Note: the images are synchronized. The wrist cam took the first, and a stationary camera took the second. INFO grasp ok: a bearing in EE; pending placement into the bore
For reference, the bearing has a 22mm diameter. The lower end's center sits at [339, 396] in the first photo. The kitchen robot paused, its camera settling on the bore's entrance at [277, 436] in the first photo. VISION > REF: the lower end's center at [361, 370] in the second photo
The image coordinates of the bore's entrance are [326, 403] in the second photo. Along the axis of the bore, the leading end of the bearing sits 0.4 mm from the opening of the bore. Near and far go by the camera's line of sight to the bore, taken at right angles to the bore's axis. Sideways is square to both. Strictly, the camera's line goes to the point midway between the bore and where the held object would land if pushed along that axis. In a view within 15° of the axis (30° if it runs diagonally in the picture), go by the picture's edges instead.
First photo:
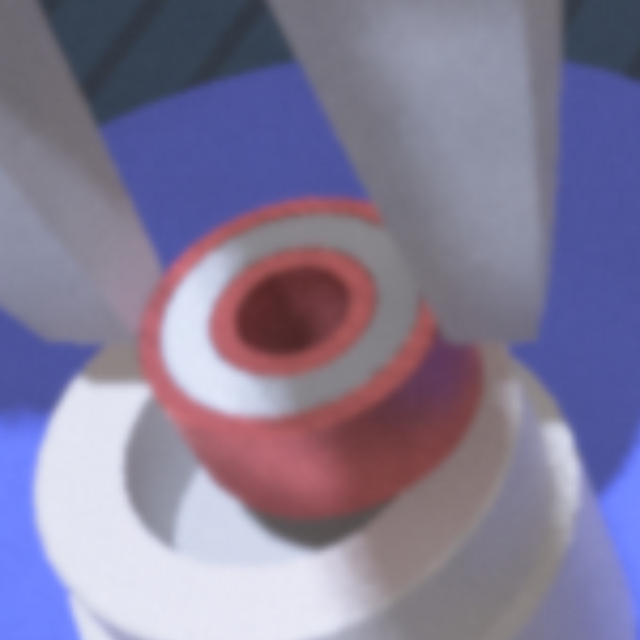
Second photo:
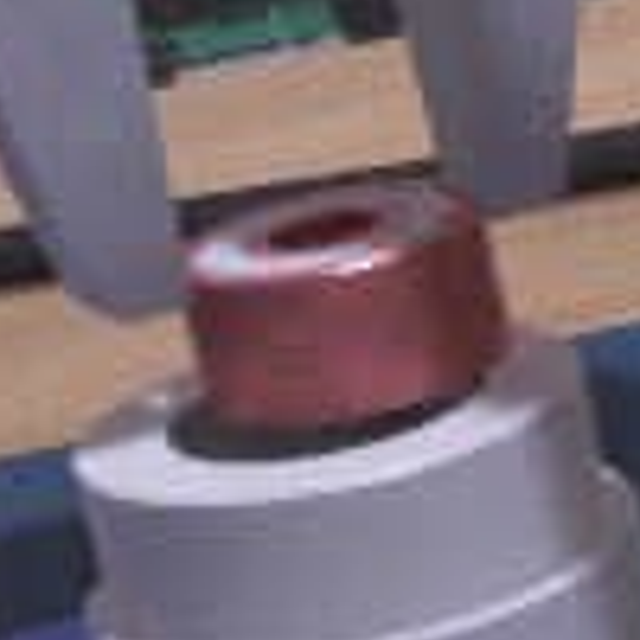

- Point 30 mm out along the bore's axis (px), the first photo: [116, 171]
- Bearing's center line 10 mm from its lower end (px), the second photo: [325, 235]
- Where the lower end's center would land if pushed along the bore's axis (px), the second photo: [363, 376]
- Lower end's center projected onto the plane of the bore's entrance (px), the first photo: [340, 399]
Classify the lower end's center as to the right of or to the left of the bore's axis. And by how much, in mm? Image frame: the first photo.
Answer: Right, 5.3 mm
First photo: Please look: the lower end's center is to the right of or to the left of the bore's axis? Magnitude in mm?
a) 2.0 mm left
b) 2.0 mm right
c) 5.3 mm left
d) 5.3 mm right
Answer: d
